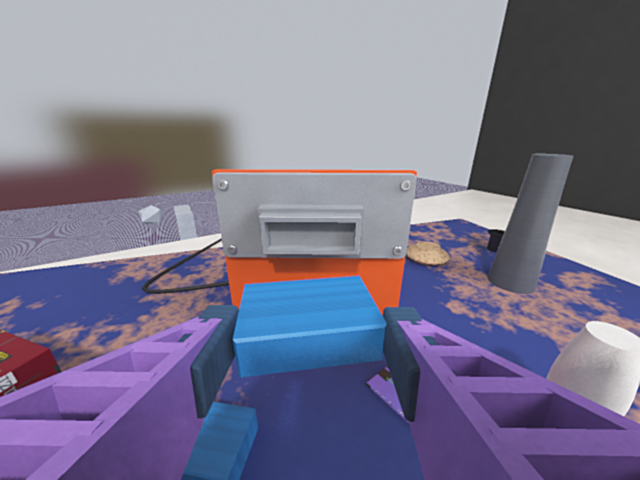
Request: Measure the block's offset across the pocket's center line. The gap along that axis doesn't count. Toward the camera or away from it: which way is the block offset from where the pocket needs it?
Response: Away
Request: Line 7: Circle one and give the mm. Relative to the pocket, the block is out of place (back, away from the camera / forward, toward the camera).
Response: Back, away from the camera, 10 mm
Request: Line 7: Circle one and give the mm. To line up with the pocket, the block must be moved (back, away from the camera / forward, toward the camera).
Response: Forward, toward the camera, 10 mm
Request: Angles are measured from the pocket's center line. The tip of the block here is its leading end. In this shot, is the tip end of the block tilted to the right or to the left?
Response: It's tilted to the left.
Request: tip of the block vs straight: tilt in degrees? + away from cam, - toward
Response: +2°
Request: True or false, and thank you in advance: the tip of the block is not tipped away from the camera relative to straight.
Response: False
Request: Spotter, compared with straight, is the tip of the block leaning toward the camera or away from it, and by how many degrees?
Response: Away from the camera, 2°
